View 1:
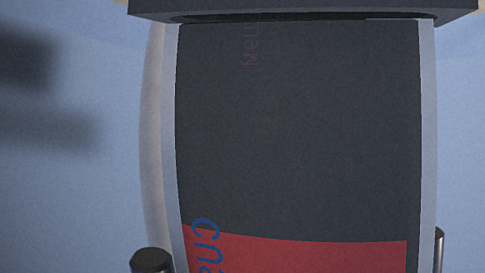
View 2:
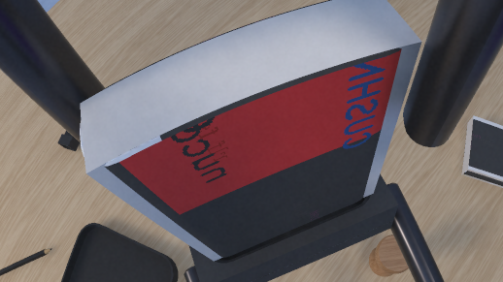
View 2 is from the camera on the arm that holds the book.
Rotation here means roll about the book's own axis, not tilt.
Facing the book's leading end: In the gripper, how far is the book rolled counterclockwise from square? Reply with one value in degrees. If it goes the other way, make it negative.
-23
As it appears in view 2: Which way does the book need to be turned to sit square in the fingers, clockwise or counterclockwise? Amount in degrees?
clockwise, 23 degrees
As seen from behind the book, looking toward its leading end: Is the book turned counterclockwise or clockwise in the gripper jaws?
counterclockwise
